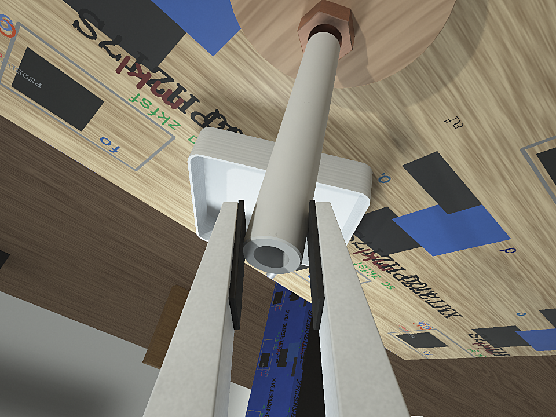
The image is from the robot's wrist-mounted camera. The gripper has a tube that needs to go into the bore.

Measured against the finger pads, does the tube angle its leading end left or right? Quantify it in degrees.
right, 11.1°
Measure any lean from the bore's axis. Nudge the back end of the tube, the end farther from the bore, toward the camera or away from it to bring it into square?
Away from it
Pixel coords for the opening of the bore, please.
(324, 40)
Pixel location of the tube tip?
(323, 49)
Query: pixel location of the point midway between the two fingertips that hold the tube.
(276, 217)
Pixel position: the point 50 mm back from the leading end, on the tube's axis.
(310, 99)
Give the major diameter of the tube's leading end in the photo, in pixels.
34 px
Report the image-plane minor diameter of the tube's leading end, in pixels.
33 px
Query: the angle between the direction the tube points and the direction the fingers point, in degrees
11.2°
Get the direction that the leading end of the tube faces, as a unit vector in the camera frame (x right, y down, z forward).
[0.19, -0.72, 0.67]
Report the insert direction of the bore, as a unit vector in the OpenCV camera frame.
[0.21, -0.80, 0.57]
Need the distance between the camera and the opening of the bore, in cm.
22.2 cm
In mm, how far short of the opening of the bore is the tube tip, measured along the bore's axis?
8 mm
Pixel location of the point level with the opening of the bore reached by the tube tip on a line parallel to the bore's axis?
(325, 40)
